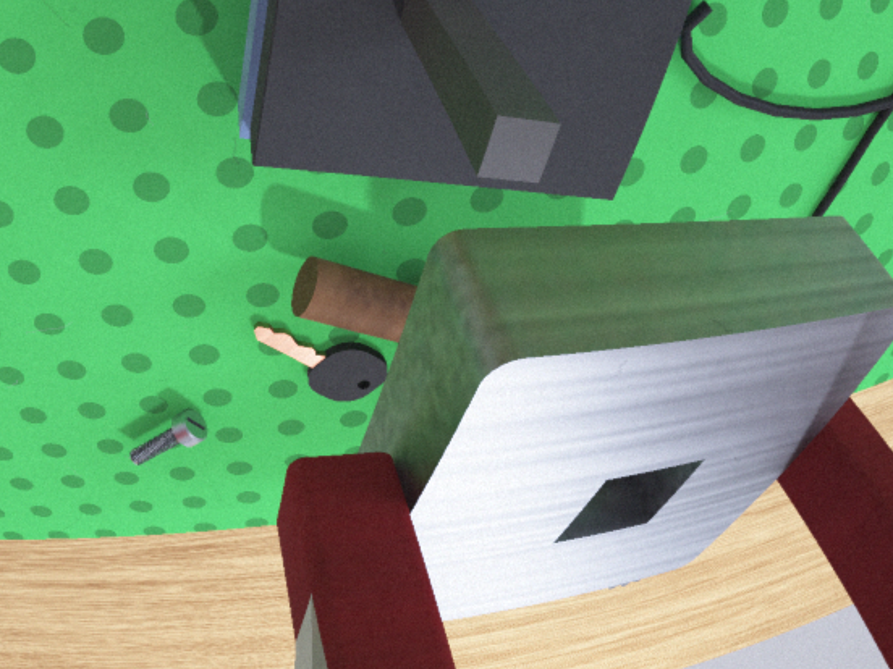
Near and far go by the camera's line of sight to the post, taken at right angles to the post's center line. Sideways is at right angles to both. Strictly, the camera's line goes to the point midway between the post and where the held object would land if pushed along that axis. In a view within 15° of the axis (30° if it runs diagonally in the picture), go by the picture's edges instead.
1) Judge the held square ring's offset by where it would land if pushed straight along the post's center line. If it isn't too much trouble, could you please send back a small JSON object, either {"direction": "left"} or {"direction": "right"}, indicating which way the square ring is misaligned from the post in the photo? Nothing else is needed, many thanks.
{"direction": "left"}
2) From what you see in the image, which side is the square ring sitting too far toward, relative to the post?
The left
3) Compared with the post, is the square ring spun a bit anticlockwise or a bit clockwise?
anticlockwise
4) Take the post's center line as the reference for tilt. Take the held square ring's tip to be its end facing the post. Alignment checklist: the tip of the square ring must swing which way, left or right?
right
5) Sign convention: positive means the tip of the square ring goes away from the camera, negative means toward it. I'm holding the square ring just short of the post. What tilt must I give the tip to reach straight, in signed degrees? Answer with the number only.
5
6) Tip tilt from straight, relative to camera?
5° toward the camera.
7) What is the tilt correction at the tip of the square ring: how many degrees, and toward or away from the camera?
5° away from the camera
